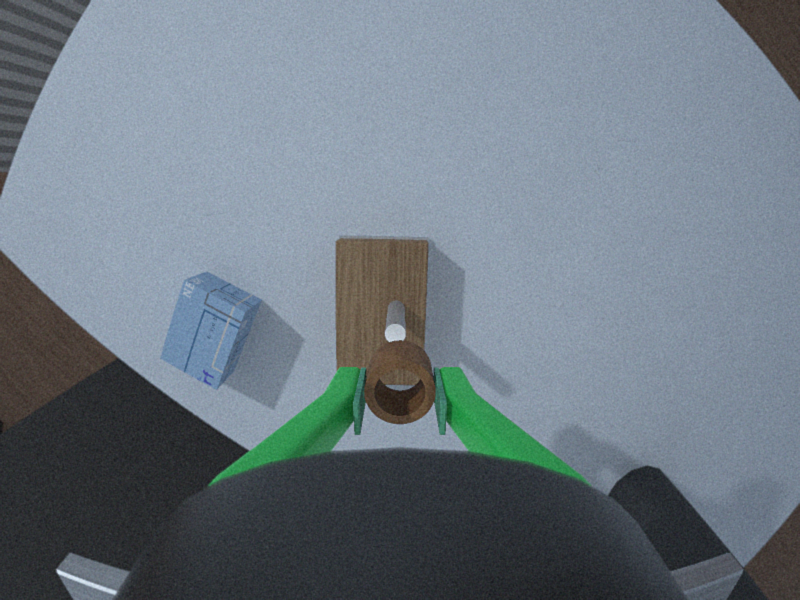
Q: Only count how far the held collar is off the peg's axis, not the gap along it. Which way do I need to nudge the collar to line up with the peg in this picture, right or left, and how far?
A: Left, 2 mm

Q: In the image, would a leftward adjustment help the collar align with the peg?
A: Yes

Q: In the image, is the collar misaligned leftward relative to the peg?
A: No
